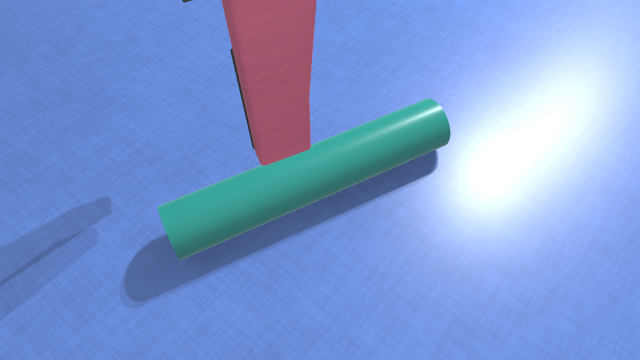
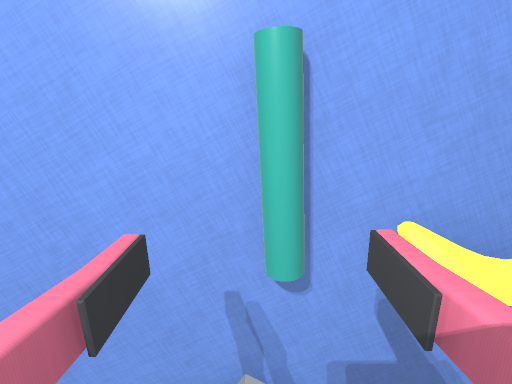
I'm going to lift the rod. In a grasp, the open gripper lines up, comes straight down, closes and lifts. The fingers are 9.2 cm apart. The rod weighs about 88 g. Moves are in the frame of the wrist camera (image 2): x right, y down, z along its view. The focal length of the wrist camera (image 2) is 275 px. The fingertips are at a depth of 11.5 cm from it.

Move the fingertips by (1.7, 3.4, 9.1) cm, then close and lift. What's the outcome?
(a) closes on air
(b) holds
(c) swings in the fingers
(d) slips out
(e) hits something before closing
b

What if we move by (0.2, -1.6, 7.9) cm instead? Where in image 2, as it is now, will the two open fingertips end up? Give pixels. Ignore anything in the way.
(194, 205) and (325, 203)

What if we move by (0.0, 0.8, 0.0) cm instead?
(148, 273) and (367, 269)

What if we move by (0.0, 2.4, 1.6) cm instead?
(161, 297) and (354, 293)

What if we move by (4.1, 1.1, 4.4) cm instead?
(249, 255) and (408, 252)

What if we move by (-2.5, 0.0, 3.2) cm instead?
(125, 240) and (297, 237)

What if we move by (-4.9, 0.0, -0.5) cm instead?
(21, 257) and (250, 252)

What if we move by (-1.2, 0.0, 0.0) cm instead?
(119, 254) and (338, 250)

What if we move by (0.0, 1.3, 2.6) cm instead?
(167, 268) and (347, 265)
